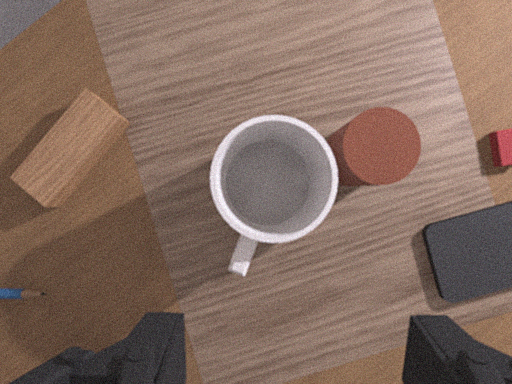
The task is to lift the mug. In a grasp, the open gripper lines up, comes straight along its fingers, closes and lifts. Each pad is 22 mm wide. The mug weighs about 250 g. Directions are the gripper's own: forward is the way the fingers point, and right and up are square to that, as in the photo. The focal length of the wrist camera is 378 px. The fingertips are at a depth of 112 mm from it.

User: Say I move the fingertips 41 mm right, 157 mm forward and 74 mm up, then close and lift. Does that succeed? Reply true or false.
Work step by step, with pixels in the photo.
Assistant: Open fingertips: (288, 89) and (388, 90)
Their height above the table: 100 mm
Way in: clear.
Between the pads: nothing. They close 7 mm to the side of it.
Answer: false
